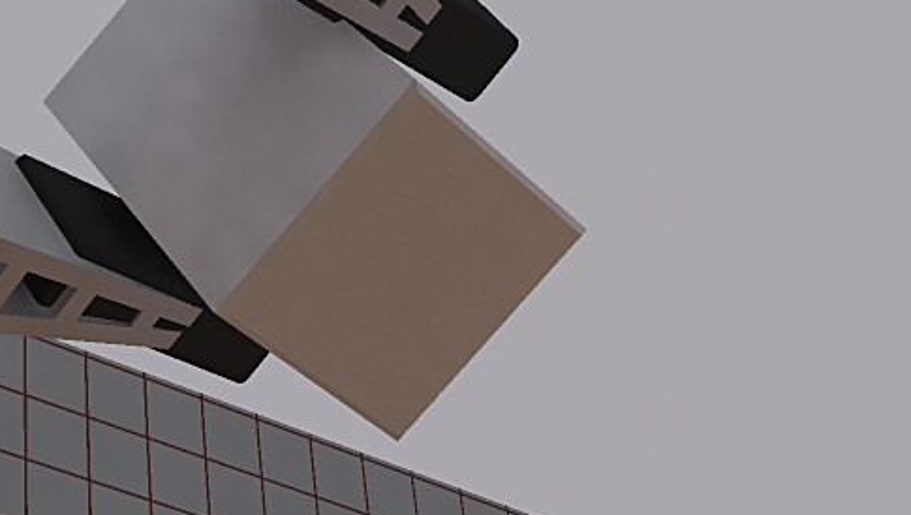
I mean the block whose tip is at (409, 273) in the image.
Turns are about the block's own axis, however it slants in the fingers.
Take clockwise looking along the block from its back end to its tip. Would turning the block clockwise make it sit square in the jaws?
Yes
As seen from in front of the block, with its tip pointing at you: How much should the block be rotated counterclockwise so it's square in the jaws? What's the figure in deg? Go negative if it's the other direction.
7
